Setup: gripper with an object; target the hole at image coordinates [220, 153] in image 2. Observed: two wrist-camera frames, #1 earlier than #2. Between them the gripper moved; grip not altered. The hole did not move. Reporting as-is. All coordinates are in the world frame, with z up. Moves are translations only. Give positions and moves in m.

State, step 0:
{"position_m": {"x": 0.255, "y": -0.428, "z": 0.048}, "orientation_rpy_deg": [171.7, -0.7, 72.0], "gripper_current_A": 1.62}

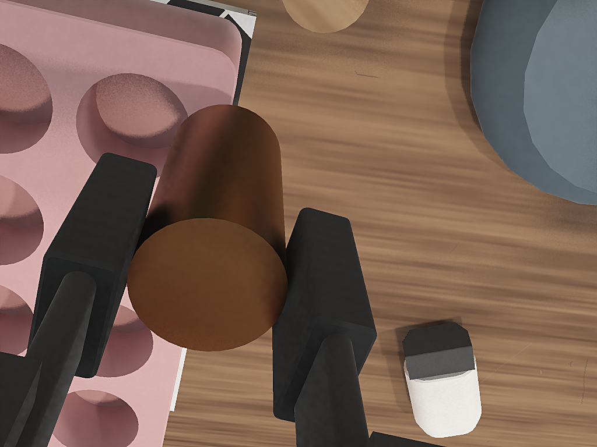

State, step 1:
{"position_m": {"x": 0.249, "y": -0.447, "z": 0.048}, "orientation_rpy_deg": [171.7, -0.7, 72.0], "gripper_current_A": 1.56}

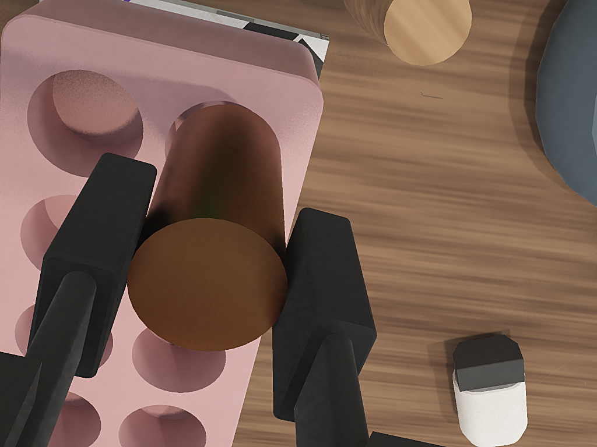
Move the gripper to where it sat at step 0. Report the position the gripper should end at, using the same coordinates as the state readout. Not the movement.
{"x": 0.255, "y": -0.428, "z": 0.048}
